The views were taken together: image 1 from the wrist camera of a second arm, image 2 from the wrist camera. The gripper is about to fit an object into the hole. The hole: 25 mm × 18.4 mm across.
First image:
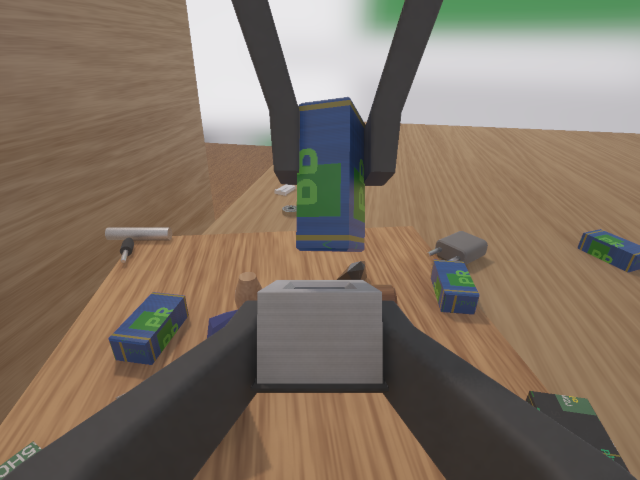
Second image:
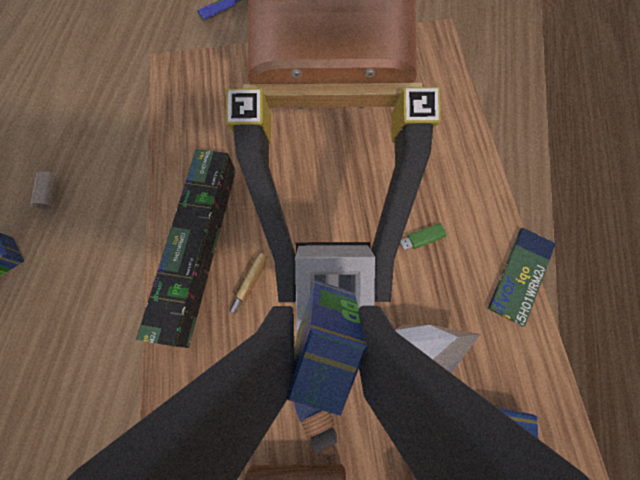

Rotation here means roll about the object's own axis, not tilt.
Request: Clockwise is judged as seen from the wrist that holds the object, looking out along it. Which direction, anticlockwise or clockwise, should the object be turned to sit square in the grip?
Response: anticlockwise
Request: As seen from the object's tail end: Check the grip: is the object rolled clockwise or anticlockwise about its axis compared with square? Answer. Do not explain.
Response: clockwise
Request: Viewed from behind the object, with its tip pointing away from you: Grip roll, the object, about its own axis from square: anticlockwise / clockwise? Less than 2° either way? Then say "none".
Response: clockwise
